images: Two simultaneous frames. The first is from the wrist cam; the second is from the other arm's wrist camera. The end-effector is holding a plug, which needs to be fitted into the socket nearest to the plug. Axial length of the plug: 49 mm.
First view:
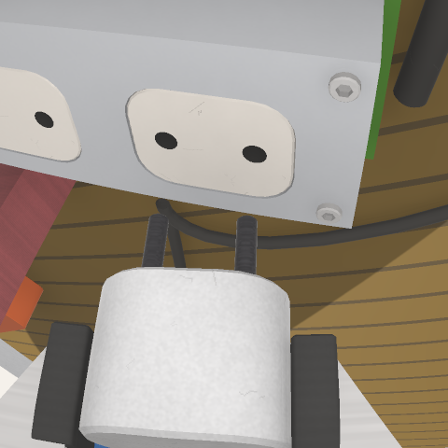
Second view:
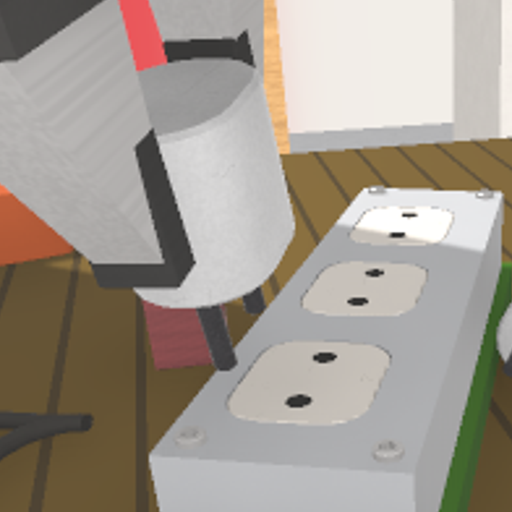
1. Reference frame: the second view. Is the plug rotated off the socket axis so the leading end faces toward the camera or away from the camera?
away
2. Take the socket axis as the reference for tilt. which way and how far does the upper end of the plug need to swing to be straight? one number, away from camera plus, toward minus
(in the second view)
+9°
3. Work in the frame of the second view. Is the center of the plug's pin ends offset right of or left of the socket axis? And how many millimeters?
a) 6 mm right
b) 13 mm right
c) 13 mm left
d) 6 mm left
c
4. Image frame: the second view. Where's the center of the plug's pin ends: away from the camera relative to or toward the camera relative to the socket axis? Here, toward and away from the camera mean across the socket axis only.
away
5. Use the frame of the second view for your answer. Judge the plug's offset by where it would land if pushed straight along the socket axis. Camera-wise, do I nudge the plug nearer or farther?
nearer
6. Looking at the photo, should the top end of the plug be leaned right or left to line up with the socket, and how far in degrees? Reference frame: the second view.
Right, 7°
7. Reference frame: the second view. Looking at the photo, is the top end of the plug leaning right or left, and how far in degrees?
Left, 7°
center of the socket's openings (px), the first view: [209, 147]
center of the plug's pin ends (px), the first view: [202, 218]
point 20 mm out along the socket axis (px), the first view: [179, 225]
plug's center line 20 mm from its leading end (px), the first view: [195, 303]
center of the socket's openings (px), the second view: [312, 378]
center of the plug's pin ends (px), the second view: [242, 336]
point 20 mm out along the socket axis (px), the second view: [303, 286]
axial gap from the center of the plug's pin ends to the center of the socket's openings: 8 mm
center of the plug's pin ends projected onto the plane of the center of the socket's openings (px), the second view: [247, 373]
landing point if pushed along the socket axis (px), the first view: [213, 189]
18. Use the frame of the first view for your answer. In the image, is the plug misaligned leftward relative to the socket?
No
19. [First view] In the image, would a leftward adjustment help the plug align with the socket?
Yes
